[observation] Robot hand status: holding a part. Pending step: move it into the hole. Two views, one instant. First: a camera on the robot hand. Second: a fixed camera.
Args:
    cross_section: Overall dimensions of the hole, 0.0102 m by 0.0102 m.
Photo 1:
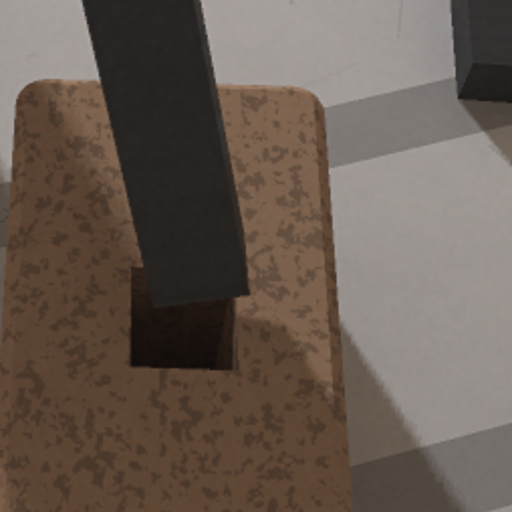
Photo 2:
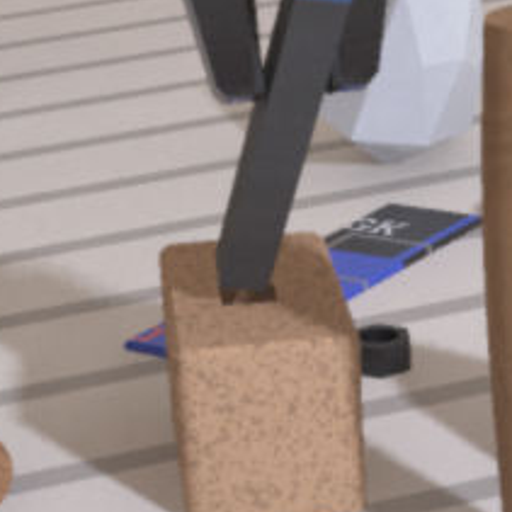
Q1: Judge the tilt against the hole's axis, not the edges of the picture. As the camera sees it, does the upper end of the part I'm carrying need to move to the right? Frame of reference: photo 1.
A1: Yes
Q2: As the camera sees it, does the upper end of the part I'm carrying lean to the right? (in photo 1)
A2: No
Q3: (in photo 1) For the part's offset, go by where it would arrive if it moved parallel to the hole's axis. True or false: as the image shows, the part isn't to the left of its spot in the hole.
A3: True
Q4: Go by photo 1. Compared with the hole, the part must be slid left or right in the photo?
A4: Left
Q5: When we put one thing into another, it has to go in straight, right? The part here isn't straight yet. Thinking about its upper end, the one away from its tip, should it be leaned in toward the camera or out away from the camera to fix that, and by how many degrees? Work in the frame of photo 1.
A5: In toward the camera, 24 degrees.
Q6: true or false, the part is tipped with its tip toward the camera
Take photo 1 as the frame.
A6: true
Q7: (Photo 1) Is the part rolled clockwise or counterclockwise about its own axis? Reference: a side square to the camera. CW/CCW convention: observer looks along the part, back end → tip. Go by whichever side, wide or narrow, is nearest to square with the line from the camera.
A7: clockwise
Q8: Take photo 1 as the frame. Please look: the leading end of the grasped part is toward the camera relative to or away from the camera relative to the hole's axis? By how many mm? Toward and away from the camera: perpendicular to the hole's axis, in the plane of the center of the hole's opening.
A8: away, 2.8 mm
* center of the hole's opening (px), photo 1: (183, 317)
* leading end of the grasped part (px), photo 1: (199, 269)
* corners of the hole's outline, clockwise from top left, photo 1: (131, 266), (235, 269), (238, 370), (130, 367)
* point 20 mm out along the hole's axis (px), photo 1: (198, 225)
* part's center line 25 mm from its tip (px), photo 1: (152, 45)
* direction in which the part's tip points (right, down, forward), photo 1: [0.21, 0.85, 0.48]
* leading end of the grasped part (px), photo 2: (240, 272)
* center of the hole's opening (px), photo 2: (247, 294)
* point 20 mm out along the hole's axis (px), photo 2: (241, 188)
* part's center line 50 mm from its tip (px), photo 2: (301, 51)
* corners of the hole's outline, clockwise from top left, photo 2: (218, 288), (273, 283), (278, 301), (222, 306)
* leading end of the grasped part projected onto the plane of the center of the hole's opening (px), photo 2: (242, 300)
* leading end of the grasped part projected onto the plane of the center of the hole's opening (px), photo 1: (195, 292)
